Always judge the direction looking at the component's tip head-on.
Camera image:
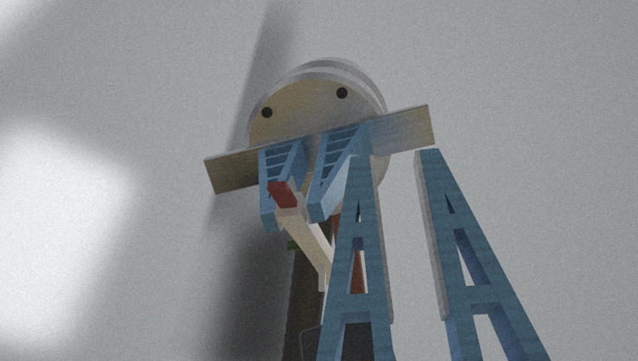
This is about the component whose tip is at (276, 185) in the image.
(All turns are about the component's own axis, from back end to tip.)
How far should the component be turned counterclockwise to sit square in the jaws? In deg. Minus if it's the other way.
+6.9
